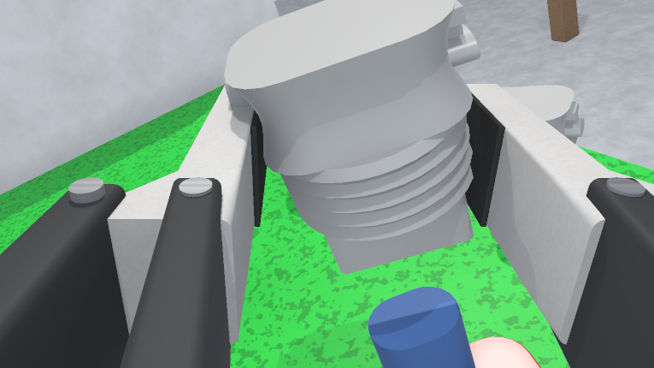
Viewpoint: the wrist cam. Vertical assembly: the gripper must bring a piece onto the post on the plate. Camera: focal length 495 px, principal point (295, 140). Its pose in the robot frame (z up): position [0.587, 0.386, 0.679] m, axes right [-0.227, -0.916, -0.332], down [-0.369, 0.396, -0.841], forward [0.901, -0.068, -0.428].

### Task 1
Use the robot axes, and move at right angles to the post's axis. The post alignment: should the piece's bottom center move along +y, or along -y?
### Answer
+y
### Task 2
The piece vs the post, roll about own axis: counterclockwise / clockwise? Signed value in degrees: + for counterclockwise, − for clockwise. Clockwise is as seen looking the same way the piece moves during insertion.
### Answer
-9
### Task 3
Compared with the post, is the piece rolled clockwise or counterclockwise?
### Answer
Clockwise
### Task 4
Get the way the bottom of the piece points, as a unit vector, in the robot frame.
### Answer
[0.11, -0.03, -0.99]
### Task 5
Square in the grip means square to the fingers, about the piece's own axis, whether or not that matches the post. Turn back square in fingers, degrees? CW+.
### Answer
+3°
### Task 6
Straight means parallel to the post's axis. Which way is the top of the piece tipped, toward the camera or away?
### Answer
toward
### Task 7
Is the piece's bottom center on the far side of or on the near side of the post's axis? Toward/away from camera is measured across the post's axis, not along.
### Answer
Far side
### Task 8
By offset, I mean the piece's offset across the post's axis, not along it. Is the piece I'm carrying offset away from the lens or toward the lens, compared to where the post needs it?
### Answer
It's offset away from the lens.
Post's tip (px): (412, 316)
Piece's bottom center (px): (395, 221)
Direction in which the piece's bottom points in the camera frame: [0.34, 0.78, 0.53]
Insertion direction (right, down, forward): [0.33, 0.84, 0.43]
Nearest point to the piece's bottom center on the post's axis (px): (388, 244)
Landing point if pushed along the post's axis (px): (418, 292)
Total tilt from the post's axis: 7°
